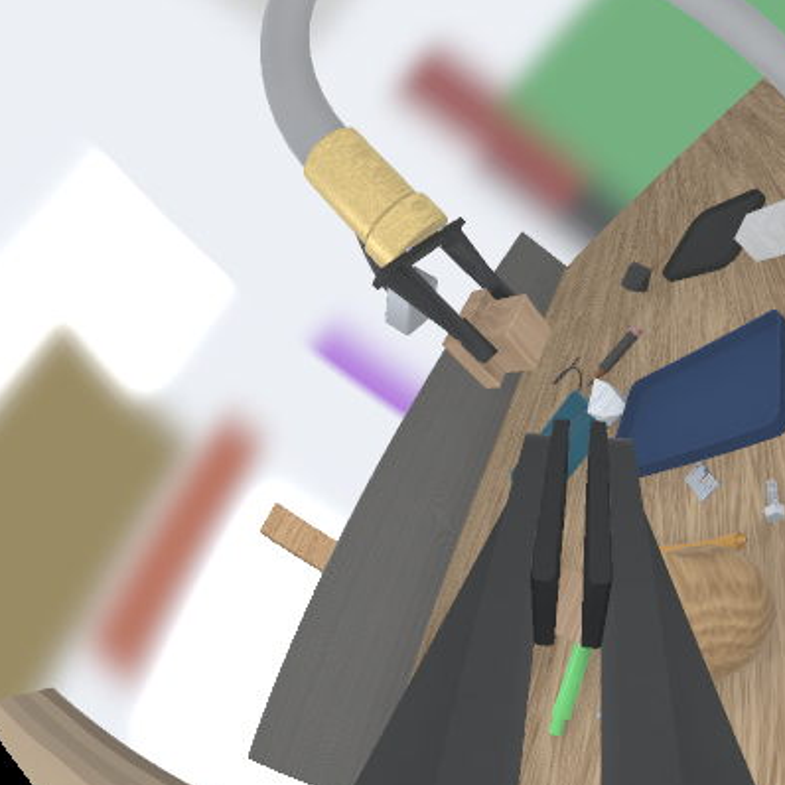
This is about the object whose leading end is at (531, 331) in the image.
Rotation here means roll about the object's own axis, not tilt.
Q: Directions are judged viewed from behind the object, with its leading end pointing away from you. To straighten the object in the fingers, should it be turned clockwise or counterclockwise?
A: Counterclockwise
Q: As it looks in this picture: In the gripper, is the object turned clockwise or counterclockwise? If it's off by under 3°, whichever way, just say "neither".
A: Counterclockwise
